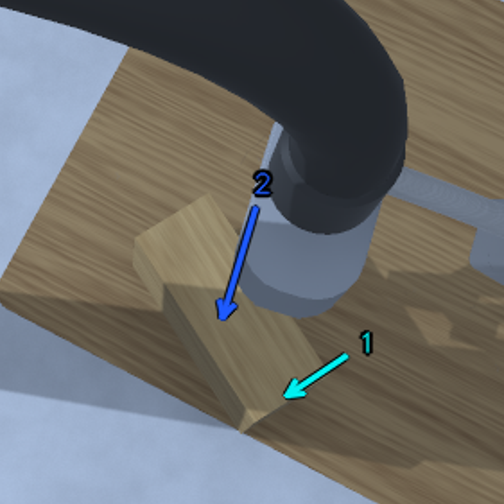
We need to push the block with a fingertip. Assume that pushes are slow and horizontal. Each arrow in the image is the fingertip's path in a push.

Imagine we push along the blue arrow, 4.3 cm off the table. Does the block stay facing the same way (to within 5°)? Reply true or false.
false
